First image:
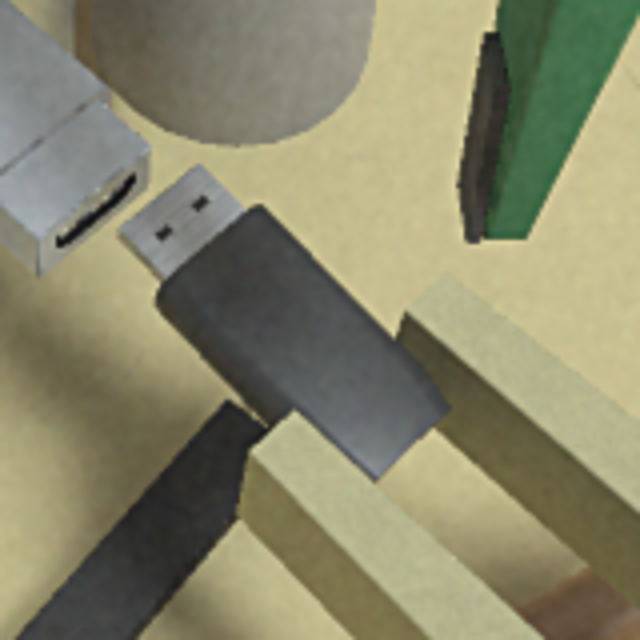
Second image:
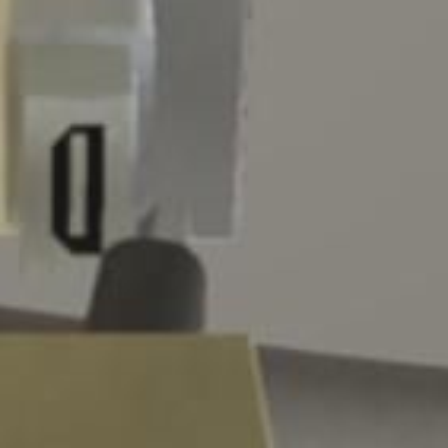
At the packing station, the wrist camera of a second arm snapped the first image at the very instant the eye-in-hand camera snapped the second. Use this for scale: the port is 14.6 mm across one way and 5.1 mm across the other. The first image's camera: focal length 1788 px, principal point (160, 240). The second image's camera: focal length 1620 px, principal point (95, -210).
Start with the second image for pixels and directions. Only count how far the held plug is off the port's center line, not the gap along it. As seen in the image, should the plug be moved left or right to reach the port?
Left

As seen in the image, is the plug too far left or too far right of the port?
Too far right

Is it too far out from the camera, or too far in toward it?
Too far out from the camera, 3.7 mm.

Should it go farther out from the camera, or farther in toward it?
Farther in toward the camera, 3.7 mm.

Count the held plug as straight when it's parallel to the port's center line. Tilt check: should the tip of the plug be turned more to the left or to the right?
left

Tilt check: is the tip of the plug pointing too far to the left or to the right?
right

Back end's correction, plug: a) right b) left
a
